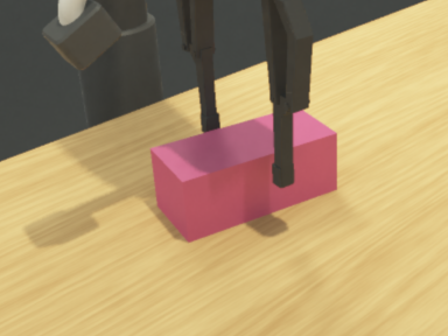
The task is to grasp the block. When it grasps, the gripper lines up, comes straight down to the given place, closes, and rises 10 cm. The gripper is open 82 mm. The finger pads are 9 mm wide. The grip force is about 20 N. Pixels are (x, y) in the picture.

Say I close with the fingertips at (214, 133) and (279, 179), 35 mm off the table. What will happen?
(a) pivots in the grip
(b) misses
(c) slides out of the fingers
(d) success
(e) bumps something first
d
